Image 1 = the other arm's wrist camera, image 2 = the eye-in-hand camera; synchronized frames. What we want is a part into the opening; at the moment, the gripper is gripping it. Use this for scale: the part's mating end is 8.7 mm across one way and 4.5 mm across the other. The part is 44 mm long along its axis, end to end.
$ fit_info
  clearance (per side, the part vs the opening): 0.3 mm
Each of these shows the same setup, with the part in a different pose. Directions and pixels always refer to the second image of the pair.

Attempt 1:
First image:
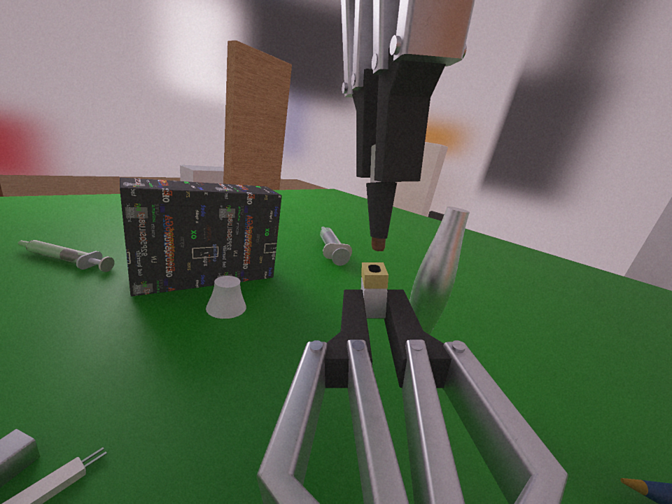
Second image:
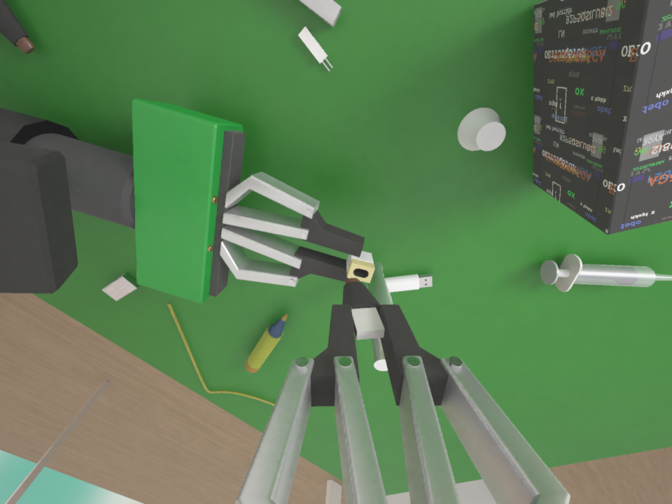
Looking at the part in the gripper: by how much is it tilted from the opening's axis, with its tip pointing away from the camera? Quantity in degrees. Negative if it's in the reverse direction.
-4
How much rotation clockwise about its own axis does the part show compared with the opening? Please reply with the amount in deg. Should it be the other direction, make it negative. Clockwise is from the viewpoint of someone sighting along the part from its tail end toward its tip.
-14
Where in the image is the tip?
(352, 280)
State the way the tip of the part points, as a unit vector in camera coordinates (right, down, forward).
[-0.14, -0.45, 0.88]
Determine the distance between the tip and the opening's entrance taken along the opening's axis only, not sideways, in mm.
11.7

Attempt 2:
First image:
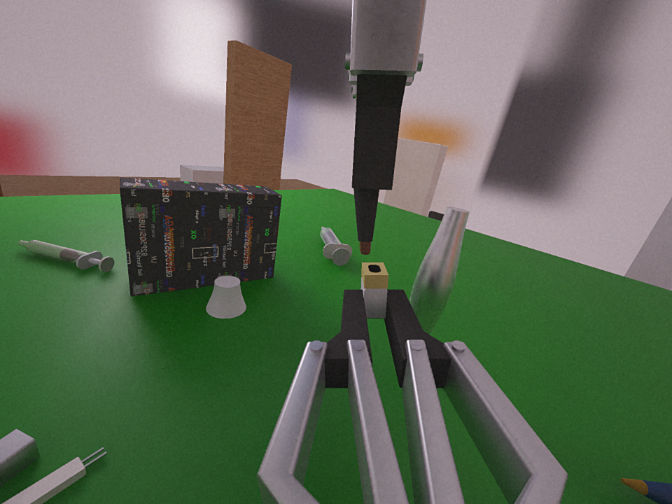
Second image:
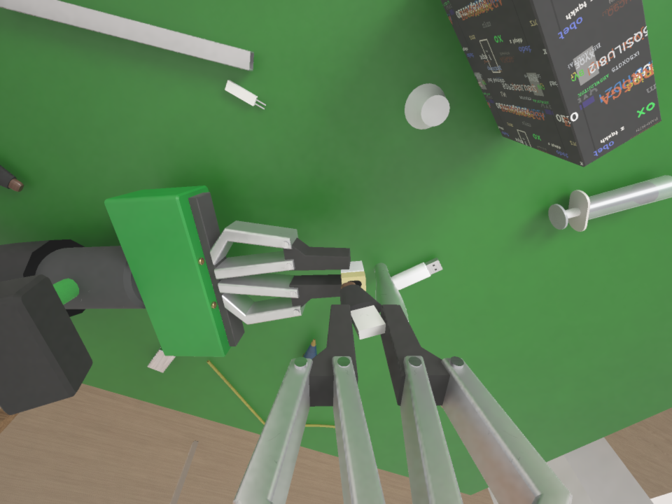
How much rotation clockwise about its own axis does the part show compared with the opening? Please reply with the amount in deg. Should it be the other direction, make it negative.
-3
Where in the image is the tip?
(347, 284)
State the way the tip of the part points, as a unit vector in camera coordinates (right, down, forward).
[-0.22, -0.37, 0.91]
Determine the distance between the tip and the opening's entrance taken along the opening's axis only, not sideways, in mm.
9.3

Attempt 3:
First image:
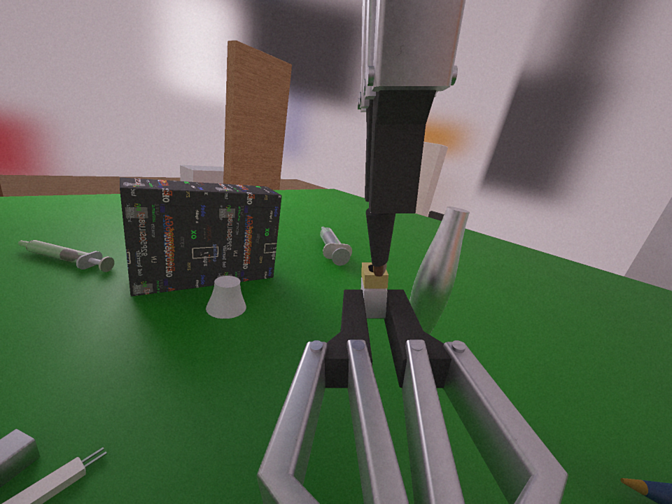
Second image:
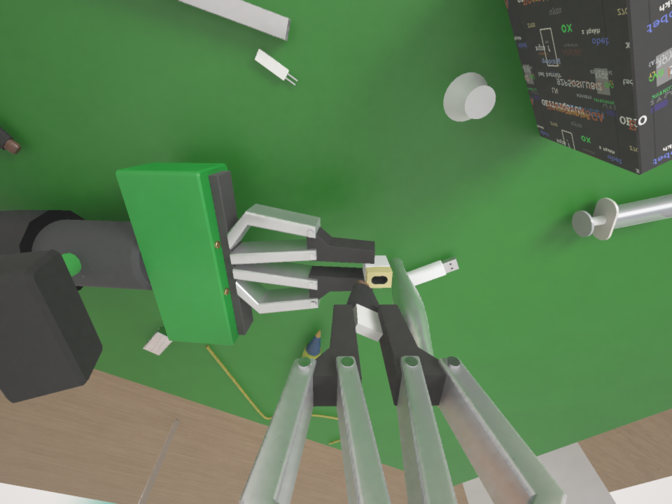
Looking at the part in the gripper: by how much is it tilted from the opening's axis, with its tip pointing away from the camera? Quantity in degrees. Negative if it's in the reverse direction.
3
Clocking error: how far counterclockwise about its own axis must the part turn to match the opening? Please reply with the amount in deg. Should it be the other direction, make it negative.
26
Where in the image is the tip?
(362, 283)
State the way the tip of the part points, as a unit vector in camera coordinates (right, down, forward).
[0.03, -0.38, 0.92]
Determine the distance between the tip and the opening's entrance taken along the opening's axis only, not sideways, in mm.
2.4
